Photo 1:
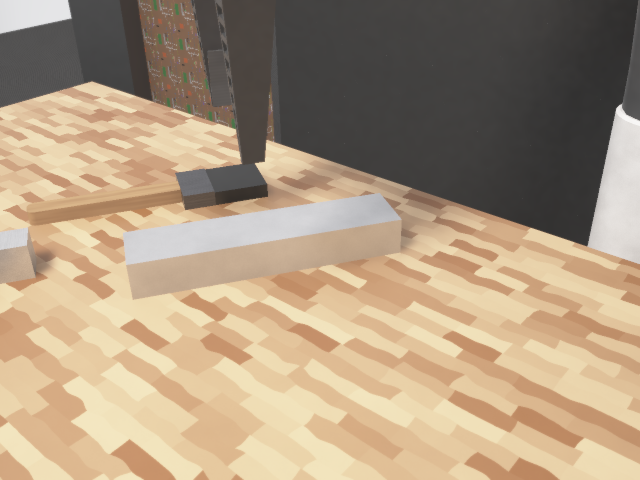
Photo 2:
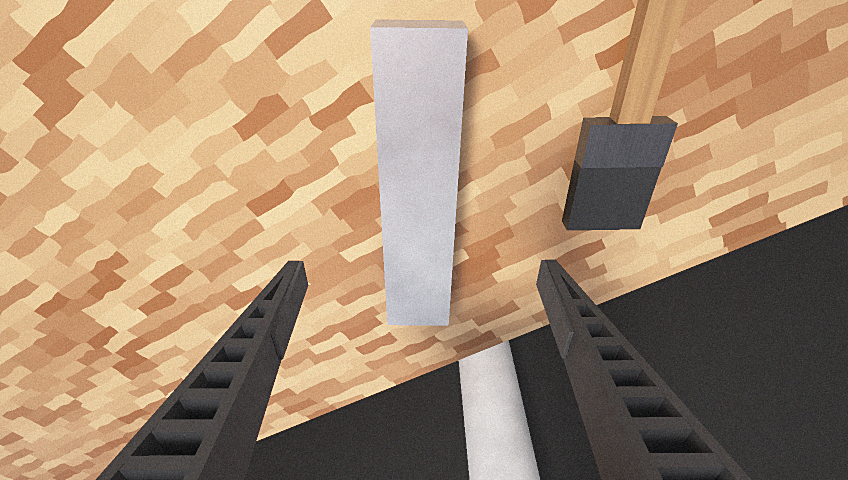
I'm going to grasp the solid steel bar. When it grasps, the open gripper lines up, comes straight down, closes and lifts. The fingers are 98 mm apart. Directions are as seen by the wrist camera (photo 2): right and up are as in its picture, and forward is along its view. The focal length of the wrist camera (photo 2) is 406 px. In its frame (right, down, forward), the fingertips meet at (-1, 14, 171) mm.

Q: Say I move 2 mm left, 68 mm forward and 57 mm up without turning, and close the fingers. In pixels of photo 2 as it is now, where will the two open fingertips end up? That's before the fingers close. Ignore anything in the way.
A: (335, 166) and (501, 165)

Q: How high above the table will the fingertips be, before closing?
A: 12 mm

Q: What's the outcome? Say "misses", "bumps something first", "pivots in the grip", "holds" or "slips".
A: pivots in the grip
